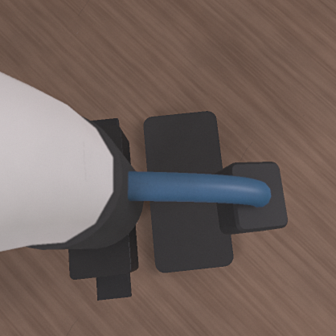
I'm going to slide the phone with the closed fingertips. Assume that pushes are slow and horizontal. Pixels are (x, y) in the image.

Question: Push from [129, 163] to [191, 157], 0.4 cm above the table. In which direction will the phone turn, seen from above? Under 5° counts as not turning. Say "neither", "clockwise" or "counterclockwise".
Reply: clockwise
